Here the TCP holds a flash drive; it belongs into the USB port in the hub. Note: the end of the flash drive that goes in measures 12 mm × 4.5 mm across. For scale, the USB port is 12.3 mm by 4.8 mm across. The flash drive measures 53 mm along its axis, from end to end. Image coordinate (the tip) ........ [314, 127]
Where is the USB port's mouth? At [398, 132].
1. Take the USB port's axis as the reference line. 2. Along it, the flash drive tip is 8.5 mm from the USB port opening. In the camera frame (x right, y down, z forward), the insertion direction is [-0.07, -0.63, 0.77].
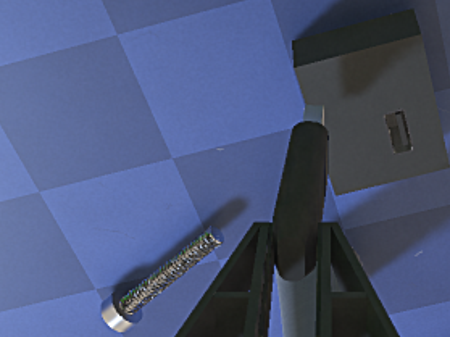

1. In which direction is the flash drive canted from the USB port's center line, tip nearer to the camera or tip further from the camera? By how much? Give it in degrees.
7° further
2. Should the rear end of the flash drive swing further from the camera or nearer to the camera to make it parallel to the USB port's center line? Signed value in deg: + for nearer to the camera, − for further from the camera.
-7
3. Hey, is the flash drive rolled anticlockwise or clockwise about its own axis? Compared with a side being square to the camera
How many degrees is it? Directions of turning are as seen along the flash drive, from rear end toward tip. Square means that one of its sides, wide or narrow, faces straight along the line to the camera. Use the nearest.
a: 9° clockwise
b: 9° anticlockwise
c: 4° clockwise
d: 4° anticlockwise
b
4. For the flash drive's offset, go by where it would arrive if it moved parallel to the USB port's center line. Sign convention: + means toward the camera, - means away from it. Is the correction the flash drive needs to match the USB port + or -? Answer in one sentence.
The correction is -.
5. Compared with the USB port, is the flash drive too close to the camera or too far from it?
Too close
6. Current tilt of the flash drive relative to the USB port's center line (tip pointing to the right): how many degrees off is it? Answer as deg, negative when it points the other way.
+7
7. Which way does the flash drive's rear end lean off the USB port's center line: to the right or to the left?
left
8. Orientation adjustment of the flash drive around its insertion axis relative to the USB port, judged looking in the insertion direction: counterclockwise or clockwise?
counterclockwise
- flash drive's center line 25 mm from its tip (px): [304, 183]
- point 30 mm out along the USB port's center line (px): [416, 207]
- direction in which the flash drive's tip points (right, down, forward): [0.07, -0.56, 0.83]
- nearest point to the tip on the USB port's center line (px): [403, 152]
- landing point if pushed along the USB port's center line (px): [312, 108]
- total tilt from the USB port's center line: 10°
